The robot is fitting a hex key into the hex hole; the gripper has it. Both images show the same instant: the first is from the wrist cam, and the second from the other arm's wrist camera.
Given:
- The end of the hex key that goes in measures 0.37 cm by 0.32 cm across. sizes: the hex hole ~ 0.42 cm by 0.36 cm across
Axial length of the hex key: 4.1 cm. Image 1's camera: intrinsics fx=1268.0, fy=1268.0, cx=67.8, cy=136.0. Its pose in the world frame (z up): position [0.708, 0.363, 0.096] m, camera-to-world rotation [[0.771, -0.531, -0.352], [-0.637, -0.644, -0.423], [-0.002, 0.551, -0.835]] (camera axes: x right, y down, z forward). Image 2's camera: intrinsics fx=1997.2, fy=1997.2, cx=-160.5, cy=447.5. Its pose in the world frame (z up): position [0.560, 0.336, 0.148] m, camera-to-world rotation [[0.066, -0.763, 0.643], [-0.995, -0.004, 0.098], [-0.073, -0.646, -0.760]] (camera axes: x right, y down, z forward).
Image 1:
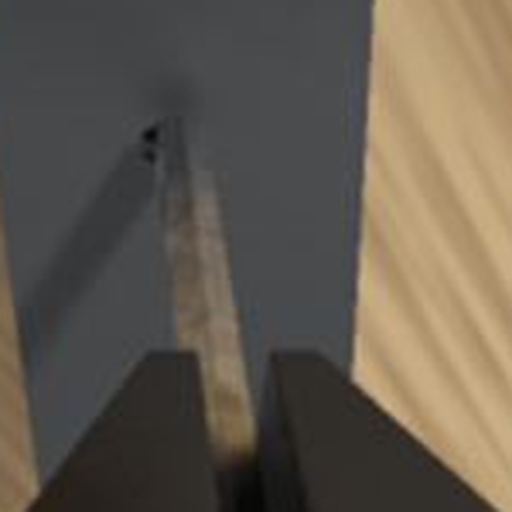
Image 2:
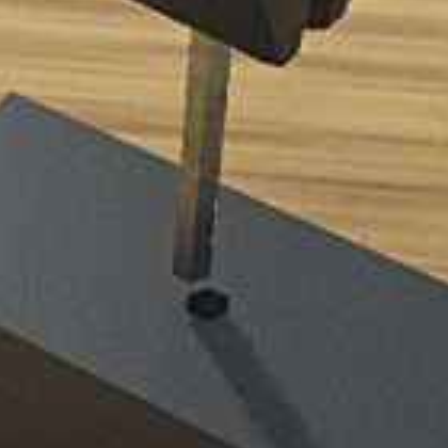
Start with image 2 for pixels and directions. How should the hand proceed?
Turn the hex key 5° counterclockwise, as seen from its back end. Move the hex key 1.6 mm right and 1.7 mm toward the camera. Then guide it straight in.
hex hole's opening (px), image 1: (168, 143)
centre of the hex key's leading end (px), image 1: (179, 134)
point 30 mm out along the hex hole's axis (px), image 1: (206, 477)
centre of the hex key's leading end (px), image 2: (191, 270)
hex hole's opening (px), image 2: (207, 304)
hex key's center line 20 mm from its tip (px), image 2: (207, 88)
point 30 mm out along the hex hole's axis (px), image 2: (234, 23)
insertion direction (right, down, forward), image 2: [0.07, 0.65, 0.76]
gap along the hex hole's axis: 2.2 mm
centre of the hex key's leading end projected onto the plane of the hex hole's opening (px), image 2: (190, 288)
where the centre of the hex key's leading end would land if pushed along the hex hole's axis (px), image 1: (177, 116)

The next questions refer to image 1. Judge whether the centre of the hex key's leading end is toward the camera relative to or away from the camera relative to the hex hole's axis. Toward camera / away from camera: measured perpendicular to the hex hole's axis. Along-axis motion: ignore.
toward
